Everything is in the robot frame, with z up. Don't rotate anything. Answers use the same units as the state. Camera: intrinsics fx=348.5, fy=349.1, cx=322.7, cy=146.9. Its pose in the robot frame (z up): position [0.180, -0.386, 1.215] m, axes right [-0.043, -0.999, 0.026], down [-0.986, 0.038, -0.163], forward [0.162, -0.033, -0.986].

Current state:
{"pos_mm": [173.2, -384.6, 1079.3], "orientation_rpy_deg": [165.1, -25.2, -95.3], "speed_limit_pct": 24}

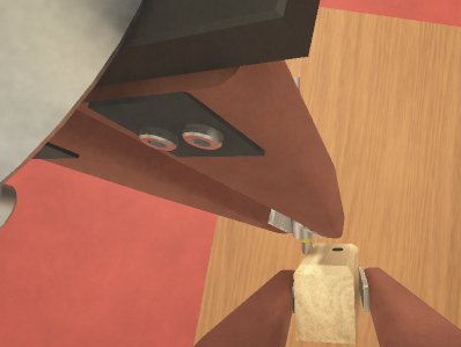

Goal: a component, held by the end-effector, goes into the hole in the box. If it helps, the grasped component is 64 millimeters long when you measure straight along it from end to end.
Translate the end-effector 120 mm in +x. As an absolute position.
[293.2, -384.6, 1079.3]
